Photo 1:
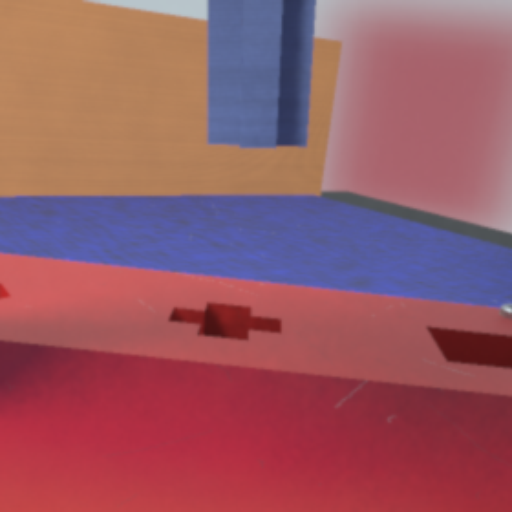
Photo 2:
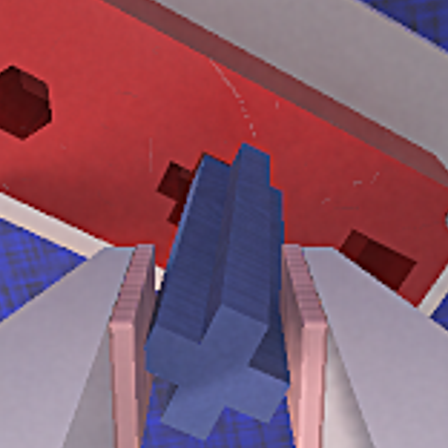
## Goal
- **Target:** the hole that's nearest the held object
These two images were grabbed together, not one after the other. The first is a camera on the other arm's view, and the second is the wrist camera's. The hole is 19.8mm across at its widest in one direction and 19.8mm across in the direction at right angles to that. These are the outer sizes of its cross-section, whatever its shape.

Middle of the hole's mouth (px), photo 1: (226, 320)
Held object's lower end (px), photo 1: (256, 144)
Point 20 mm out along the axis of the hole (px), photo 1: (237, 203)
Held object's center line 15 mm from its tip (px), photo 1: (259, 48)
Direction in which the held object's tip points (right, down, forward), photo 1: [-0.02, 0.90, 0.44]
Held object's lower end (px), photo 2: (237, 186)
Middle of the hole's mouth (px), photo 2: (199, 194)
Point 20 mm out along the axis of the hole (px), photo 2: (198, 224)
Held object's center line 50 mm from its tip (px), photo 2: (225, 279)
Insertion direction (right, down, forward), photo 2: [0.00, -0.46, 0.89]
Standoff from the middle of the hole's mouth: 28 mm
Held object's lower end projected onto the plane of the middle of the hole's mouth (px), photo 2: (234, 147)
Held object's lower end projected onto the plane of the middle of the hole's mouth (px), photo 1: (240, 299)
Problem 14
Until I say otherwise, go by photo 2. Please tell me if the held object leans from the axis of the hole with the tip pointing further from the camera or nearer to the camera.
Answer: Further
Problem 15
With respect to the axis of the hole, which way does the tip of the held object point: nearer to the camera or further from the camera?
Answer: Further
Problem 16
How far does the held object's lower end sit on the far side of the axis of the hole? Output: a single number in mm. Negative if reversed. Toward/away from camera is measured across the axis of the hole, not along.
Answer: -12
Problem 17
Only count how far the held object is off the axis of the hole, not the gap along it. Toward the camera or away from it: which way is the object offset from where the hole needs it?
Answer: Toward
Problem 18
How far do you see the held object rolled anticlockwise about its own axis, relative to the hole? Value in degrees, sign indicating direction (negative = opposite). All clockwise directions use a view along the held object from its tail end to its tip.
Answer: +3
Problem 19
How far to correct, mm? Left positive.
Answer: 8 mm
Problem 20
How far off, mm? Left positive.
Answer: -8 mm
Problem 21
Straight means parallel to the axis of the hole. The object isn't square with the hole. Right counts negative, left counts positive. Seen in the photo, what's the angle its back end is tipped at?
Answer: 3°
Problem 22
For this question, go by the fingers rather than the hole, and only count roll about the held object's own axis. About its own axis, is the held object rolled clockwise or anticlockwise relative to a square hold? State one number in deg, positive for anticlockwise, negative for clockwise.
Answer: -25
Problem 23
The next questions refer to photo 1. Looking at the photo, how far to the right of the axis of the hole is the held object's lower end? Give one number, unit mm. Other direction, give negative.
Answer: +2
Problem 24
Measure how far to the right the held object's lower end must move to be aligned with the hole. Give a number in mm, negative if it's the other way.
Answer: -2
